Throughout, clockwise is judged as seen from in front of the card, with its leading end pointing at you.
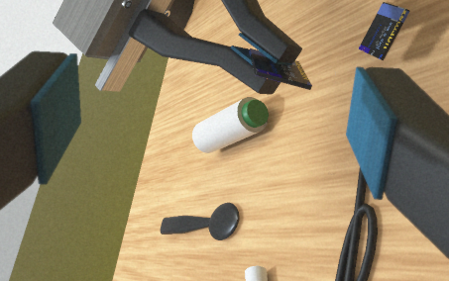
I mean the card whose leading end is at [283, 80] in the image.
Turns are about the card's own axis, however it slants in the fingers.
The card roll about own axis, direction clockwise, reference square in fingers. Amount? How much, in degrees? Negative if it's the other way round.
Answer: -14
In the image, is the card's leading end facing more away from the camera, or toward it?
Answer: Toward
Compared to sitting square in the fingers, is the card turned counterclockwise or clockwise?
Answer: Counterclockwise
